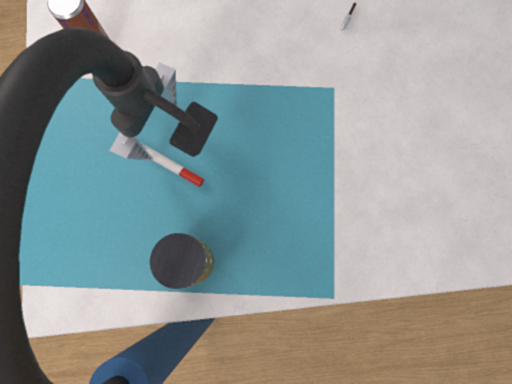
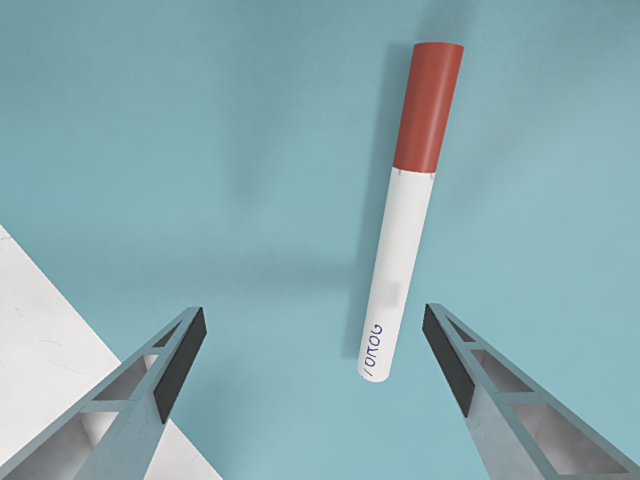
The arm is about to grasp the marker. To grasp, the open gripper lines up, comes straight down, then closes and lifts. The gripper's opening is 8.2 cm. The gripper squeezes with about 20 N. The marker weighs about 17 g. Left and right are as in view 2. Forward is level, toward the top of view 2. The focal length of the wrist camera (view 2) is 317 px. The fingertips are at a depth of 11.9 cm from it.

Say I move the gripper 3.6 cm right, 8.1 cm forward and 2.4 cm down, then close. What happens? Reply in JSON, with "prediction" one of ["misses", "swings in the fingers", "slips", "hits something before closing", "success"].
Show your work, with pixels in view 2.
Open fingertips: [299, 81] and [534, 81]
Their height above the table: 0.7 cm
Way in: clear.
The fingers overlap it by 1.0 cm from their tips.
Width at the pads: 1.6 cm
Once gripped, the pads press on it head-on.
Weight: about 17 g
Center of mass: [399, 240], 6.0 cm horizontally from the middle of where it's gripped
The pads can hold that.
Answer: {"prediction": "success"}
